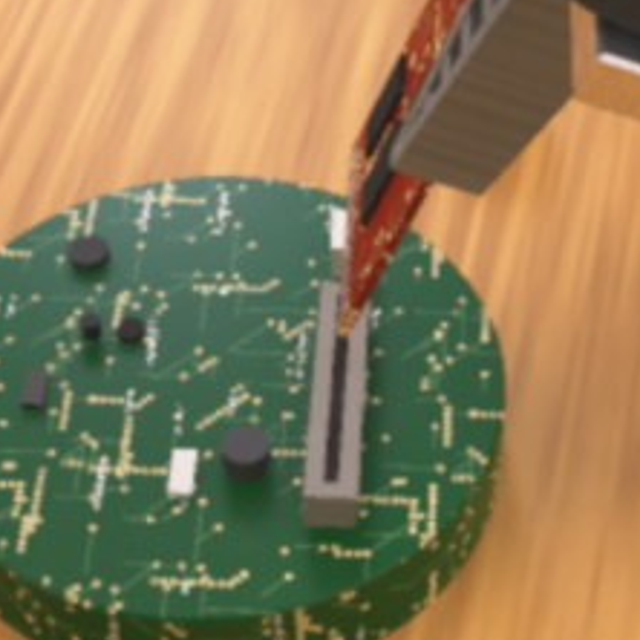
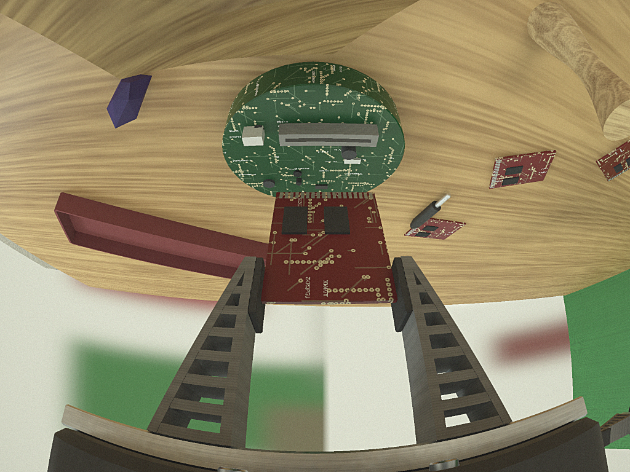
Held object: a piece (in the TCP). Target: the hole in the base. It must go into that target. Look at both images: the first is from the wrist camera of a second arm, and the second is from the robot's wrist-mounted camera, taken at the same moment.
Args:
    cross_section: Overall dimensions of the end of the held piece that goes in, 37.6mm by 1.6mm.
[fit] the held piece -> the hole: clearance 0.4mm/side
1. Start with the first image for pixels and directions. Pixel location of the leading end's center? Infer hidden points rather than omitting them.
(349, 240)

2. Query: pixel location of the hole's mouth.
(338, 384)

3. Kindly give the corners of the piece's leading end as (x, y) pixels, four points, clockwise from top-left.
(351, 149), (361, 152), (347, 337), (336, 334)

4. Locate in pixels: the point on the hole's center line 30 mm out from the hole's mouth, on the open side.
(336, 245)

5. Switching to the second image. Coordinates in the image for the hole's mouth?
(328, 140)

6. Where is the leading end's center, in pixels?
(325, 193)

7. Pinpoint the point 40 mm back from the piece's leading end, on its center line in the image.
(329, 278)

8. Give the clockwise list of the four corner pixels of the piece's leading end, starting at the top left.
(276, 191), (374, 192), (373, 195), (277, 195)

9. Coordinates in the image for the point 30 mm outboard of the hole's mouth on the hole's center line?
(330, 197)

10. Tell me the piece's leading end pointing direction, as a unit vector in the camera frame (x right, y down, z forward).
[0.00, -0.71, 0.70]

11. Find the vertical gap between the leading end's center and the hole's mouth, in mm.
29.1 mm

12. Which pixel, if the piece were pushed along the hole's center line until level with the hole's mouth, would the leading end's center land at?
(324, 137)

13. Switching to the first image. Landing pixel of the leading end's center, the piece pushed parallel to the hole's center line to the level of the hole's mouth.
(350, 375)

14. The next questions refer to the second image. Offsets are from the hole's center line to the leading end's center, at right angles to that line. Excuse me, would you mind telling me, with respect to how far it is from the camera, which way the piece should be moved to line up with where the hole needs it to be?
Farther from the camera

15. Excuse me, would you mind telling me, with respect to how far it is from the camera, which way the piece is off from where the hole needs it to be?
Too near the camera

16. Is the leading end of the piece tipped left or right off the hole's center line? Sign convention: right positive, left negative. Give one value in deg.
-1

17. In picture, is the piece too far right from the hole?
No

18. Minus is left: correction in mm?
1.9 mm

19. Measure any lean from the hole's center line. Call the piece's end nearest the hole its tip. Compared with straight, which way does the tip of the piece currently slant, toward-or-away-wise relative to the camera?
Away from the camera

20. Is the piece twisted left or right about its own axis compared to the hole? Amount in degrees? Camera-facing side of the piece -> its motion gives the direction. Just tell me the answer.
0°

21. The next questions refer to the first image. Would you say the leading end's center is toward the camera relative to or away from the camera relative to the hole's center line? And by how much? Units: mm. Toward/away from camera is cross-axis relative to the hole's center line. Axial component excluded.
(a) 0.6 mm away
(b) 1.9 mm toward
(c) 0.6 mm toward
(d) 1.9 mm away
d

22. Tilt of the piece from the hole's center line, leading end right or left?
Left
